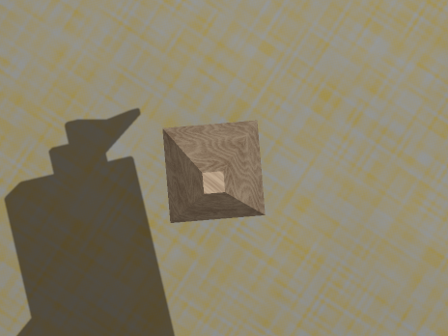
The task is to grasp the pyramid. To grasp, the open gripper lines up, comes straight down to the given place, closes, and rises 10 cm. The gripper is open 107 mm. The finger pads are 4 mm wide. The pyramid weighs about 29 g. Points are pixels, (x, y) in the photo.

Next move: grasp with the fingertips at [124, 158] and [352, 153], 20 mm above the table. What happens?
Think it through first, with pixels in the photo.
Way in: clear.
The fingers overlap it by 23 mm from their tips.
Width at the pads: 32 mm
Once gripped, the pads press on it about 25° from head-on.
Weight: about 29 g
Center of mass: [213, 174], 9 mm horizontally from the middle of where it's gripped
The pads can hold that.
Answer: It's held firmly, and lifts cleanly.
